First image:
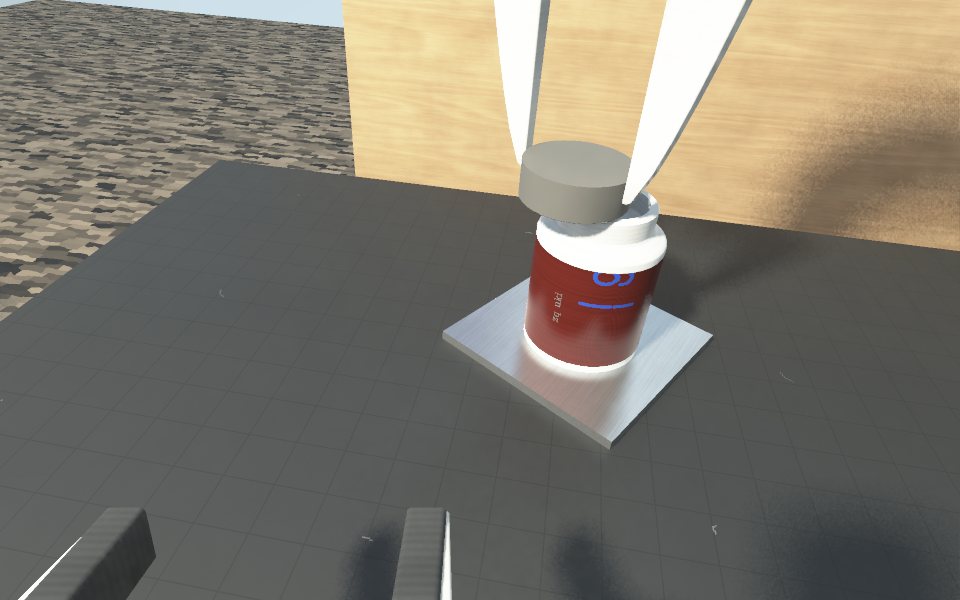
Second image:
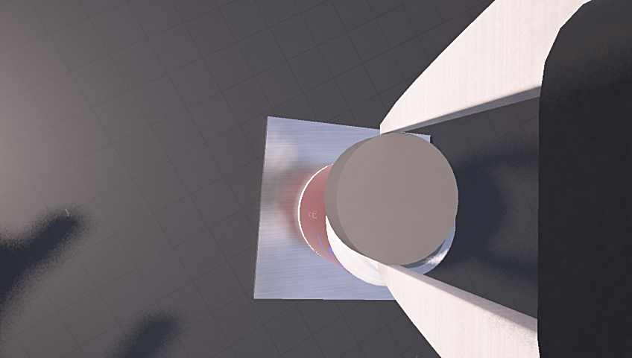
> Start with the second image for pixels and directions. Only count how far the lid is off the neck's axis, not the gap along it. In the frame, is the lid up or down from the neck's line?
It's up from the line in the frame.

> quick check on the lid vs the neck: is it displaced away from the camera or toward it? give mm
toward the camera, 14.5 mm
